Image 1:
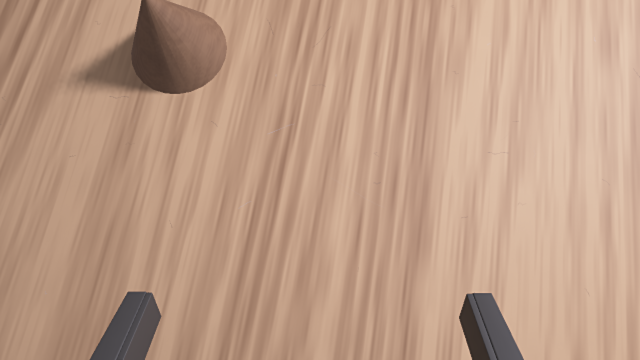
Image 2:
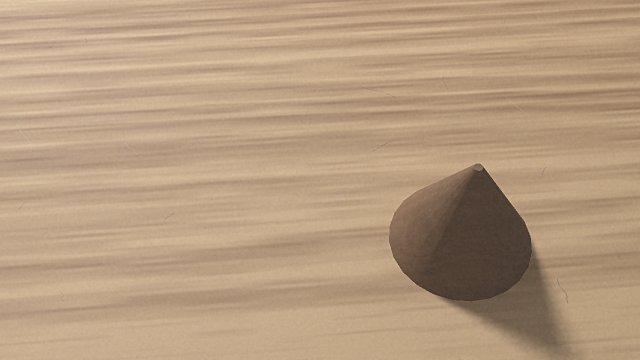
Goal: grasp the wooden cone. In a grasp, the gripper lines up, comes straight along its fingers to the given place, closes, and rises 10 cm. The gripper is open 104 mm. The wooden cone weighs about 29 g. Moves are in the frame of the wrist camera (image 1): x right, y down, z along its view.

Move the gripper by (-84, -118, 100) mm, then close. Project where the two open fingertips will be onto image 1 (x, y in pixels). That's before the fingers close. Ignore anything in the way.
(84, 53) and (259, 52)

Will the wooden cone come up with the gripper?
No
